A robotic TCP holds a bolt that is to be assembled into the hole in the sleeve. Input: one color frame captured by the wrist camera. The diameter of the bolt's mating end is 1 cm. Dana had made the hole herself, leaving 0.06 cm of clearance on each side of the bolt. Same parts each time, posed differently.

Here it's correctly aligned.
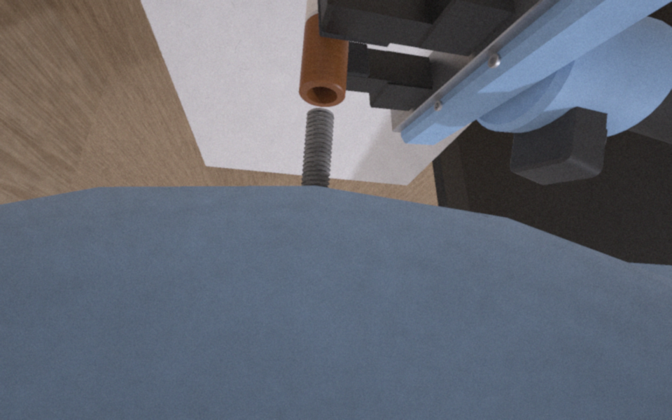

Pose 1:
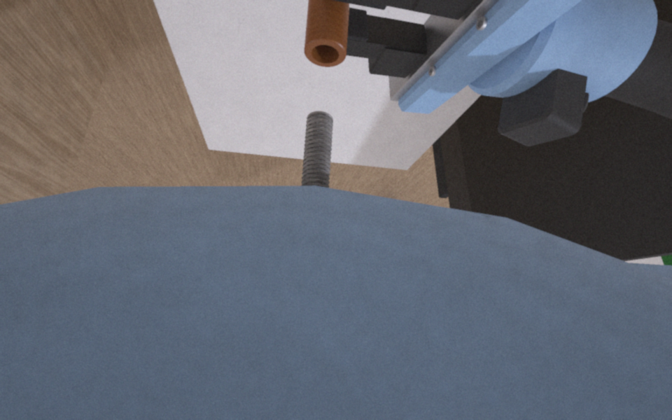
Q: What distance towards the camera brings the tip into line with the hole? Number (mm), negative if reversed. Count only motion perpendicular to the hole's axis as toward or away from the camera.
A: -4.7
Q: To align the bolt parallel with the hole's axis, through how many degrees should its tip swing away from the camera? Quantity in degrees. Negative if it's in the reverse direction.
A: -8
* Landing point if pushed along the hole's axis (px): [325, 46]

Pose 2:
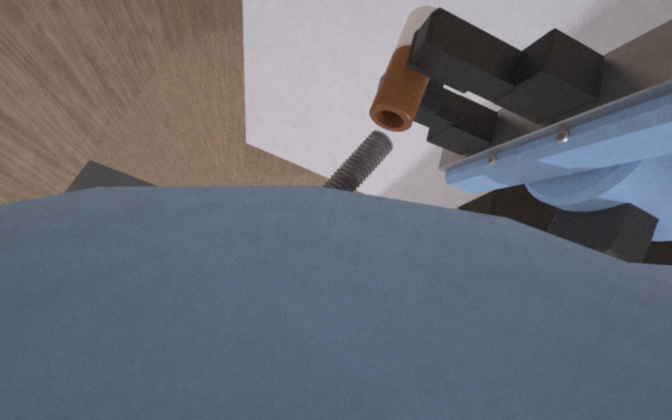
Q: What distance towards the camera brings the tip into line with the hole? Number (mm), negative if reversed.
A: -3.7
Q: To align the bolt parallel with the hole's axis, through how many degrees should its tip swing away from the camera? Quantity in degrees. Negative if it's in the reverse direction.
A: -2
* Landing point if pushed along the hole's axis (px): [392, 114]

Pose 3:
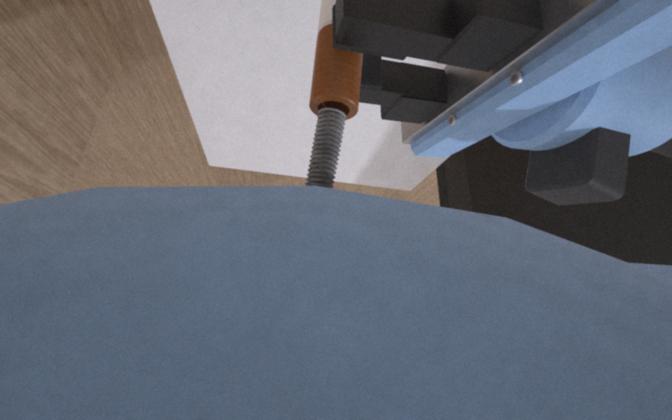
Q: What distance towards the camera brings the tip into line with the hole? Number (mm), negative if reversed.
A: 1.8
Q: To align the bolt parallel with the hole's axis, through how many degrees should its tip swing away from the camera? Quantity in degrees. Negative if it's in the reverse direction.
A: 4
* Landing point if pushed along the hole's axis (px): [332, 112]

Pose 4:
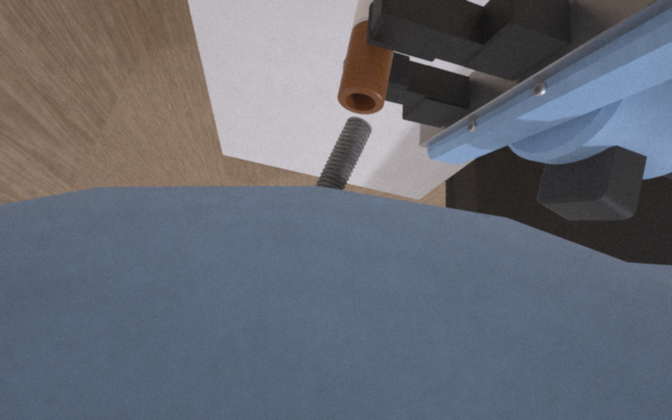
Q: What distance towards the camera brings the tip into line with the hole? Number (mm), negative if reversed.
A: 2.0
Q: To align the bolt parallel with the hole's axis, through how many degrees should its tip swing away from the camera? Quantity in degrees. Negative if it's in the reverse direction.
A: -1
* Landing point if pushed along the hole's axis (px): [363, 106]

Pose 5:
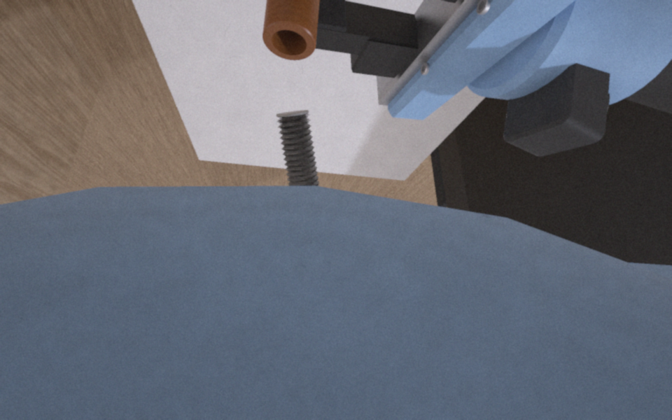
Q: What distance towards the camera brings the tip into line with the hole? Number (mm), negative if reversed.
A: -4.9
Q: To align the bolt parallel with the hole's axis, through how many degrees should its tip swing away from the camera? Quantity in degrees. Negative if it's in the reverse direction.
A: 30
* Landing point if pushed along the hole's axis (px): [299, 33]
